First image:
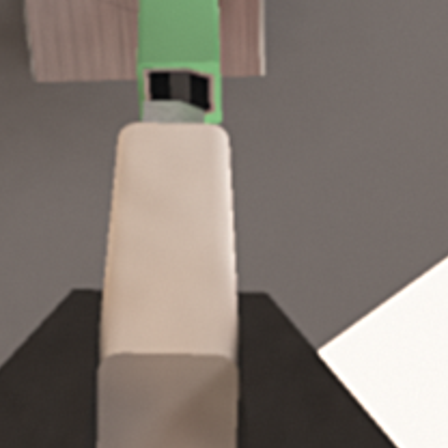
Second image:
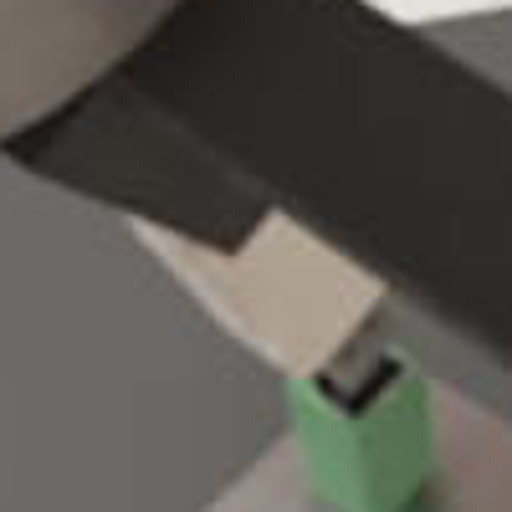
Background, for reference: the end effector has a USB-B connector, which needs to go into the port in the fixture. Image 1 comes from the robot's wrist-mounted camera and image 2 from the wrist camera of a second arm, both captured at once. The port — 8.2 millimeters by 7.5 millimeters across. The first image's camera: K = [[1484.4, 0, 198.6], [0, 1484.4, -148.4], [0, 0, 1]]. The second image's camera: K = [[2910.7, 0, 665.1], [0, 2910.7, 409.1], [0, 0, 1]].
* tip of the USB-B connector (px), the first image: (173, 130)
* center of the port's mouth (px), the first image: (179, 94)
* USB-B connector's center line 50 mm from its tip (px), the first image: (167, 399)
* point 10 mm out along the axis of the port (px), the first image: (179, 155)
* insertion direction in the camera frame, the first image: [-0.01, -0.59, 0.81]
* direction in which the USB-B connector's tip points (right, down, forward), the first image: [-0.01, -0.29, 0.96]
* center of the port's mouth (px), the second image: (354, 376)
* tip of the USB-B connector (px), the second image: (350, 342)
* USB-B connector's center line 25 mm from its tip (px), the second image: (264, 239)
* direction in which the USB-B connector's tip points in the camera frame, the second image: [0.22, 0.36, 0.91]
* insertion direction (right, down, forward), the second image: [0.02, 0.60, 0.80]
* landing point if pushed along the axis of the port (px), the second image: (357, 382)
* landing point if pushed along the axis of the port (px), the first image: (173, 91)
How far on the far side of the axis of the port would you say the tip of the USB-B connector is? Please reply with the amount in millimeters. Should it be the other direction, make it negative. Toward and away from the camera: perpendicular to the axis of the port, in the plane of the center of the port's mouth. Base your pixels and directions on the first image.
-0.4
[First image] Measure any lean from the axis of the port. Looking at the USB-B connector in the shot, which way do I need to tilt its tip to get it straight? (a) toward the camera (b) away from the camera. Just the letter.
a
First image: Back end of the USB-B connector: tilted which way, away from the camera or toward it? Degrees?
Toward the camera, 19°
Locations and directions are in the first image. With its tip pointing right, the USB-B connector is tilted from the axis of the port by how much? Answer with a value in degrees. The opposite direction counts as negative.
+1
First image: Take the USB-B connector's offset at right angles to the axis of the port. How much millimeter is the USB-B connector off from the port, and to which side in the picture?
0.7 mm to the left
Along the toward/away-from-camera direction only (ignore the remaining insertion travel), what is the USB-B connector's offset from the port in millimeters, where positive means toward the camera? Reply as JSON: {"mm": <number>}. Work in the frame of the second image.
{"mm": 0.8}
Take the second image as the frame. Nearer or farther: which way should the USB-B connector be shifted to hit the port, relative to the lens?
Farther
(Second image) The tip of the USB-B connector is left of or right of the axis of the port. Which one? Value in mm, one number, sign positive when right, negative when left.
+0.1
